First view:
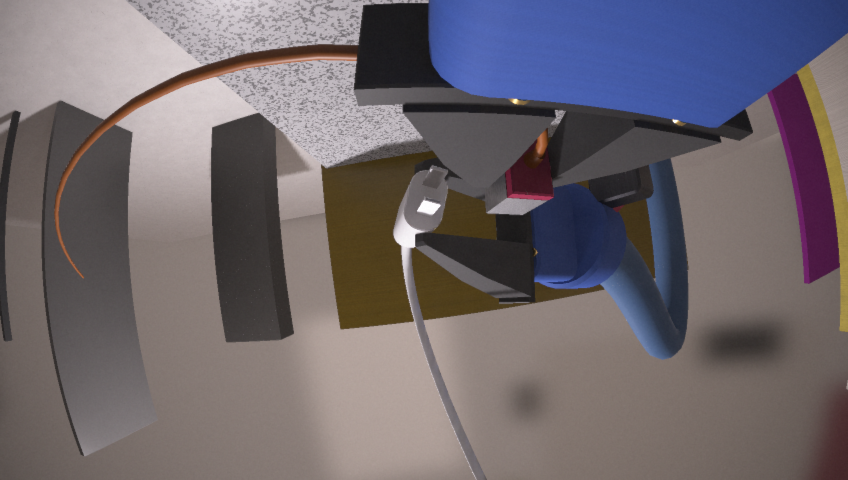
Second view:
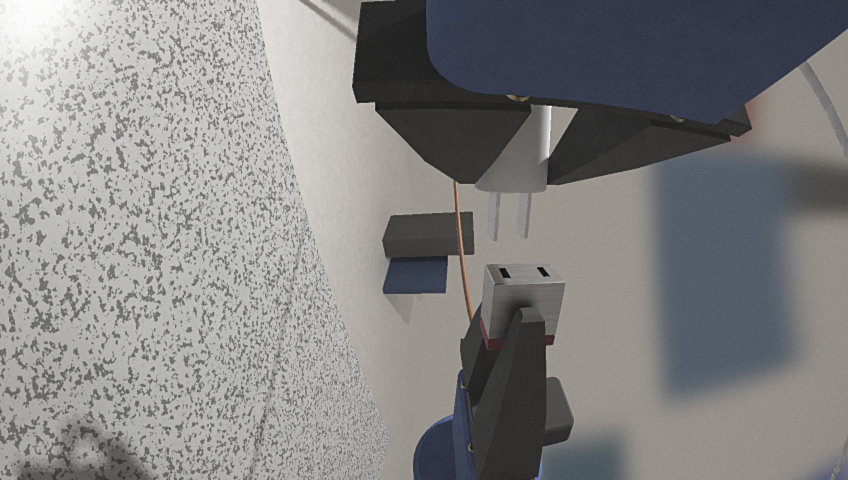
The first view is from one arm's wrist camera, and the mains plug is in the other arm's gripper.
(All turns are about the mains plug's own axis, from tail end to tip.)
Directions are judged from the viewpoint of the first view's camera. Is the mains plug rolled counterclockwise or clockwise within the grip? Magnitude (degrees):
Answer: Clockwise, 13.3°
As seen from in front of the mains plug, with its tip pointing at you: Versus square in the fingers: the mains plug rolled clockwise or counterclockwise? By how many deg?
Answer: Clockwise, 13.3°
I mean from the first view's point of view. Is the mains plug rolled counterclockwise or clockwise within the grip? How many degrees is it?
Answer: Clockwise, 13.3°
